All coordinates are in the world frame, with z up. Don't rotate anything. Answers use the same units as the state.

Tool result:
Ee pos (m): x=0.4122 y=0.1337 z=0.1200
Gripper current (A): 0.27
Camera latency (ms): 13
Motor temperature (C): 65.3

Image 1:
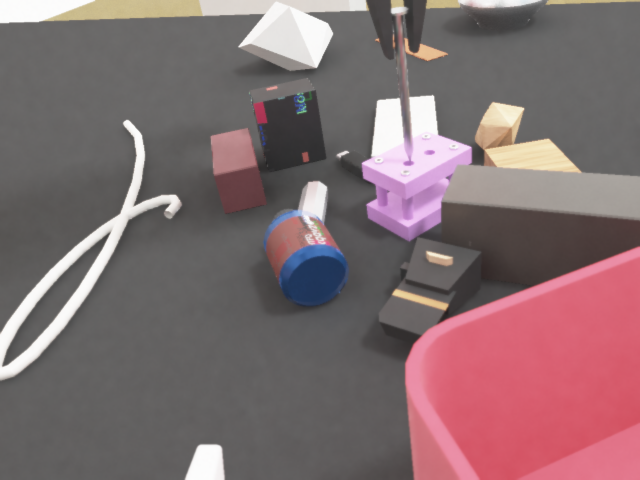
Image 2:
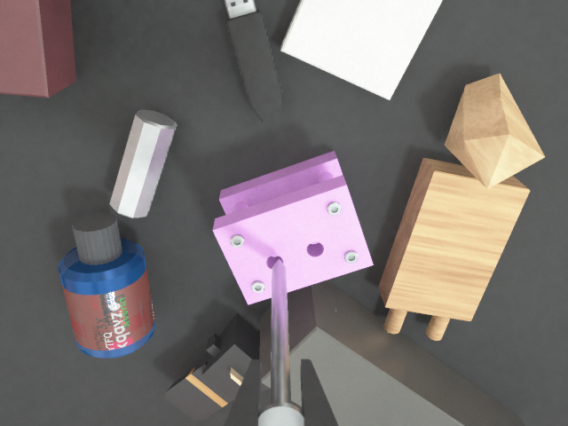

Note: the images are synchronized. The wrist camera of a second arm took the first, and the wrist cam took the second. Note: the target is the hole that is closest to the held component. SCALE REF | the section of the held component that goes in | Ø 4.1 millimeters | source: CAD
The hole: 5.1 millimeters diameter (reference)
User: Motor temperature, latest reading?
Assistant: 65.3 C

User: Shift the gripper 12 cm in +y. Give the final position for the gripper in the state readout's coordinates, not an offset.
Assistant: x=0.4122 y=0.2537 z=0.1200

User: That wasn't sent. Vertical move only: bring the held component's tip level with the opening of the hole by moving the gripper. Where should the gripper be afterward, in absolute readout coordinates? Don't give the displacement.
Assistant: x=0.4122 y=0.1337 z=0.1198
